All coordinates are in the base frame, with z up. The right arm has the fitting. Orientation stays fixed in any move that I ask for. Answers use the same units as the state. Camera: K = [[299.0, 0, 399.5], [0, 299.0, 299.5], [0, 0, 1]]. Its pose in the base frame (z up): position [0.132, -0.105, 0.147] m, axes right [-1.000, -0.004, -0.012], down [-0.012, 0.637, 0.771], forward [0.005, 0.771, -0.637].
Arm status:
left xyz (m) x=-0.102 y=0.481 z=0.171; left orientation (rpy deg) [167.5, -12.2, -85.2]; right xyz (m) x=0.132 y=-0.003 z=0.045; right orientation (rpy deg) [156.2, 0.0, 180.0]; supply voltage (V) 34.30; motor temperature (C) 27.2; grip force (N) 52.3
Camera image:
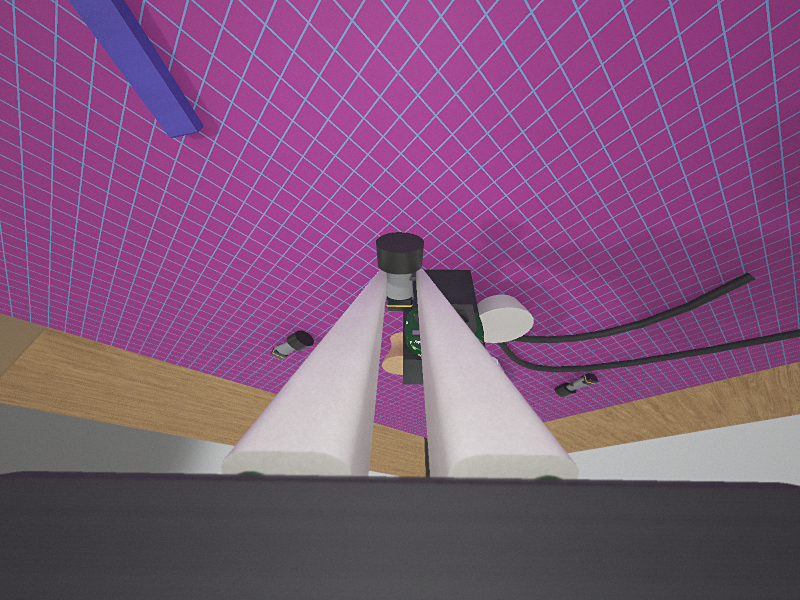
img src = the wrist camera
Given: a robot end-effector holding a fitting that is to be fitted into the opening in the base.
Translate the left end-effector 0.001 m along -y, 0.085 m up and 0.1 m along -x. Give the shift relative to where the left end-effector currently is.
x=-0.100 y=-0.001 z=0.085
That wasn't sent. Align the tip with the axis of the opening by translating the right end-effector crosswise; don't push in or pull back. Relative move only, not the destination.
x=-0.031 y=0.000 z=0.001
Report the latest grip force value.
52.3 N
